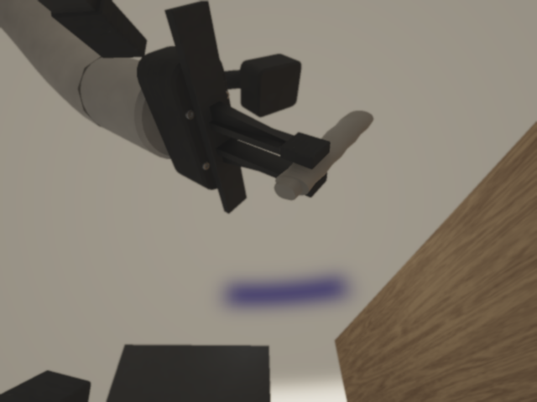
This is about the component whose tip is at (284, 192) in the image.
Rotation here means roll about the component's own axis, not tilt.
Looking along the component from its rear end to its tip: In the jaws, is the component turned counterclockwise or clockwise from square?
Clockwise

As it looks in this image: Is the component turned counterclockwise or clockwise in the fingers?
Counterclockwise
